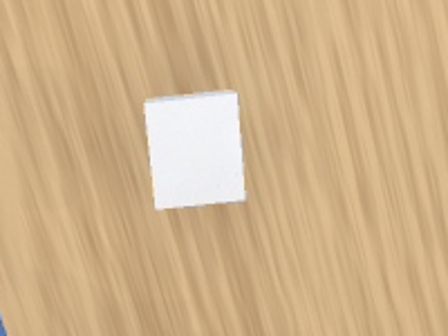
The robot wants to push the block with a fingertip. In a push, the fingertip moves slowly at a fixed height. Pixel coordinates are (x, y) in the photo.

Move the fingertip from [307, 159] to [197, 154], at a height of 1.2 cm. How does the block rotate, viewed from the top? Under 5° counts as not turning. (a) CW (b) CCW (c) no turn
a
